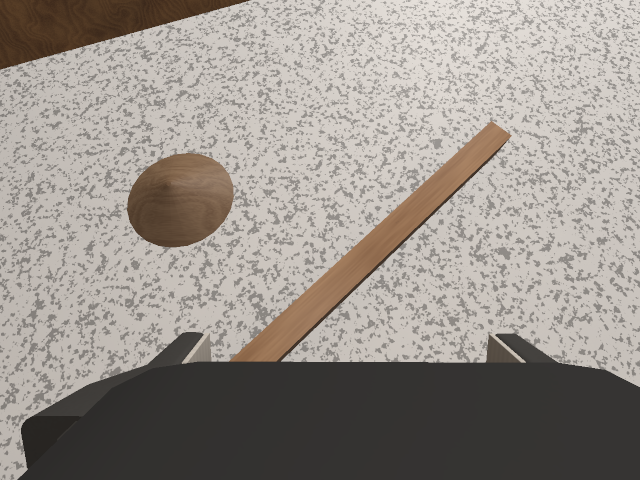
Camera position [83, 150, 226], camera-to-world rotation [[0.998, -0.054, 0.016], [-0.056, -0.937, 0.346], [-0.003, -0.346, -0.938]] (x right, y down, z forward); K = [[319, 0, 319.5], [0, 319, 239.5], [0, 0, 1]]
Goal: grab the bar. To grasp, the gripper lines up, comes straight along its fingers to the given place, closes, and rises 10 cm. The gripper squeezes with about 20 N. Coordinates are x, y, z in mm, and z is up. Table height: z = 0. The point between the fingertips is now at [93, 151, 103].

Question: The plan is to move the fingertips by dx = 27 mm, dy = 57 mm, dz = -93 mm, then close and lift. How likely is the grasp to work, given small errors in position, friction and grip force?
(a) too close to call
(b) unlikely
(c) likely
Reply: c

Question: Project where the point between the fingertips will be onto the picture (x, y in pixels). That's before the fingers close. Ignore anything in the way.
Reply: [369, 266]
